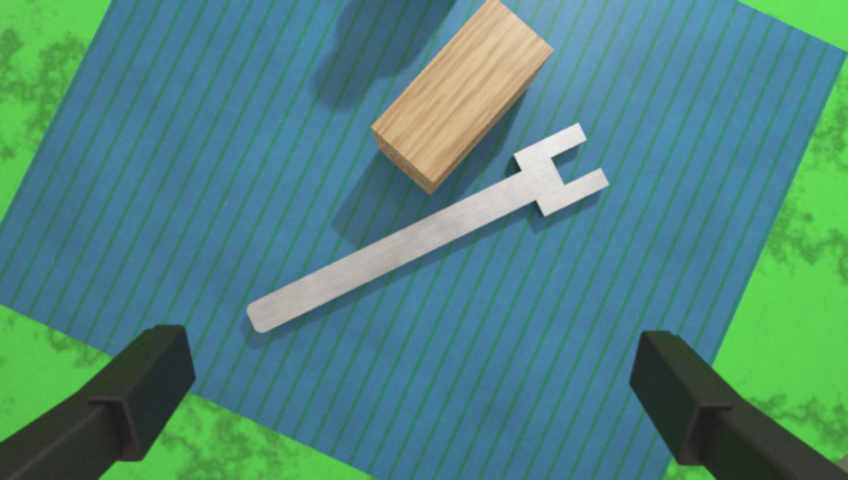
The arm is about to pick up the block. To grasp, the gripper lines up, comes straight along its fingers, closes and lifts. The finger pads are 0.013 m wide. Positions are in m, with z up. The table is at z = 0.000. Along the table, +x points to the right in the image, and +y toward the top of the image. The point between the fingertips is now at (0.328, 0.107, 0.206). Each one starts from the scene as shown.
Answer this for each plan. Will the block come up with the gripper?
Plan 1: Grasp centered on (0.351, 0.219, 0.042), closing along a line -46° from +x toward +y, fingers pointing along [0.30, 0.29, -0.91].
Yes.
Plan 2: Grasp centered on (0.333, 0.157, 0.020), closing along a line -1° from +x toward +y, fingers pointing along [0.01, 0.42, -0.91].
No.
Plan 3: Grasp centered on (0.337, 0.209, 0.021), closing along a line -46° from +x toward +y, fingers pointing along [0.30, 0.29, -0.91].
Yes.
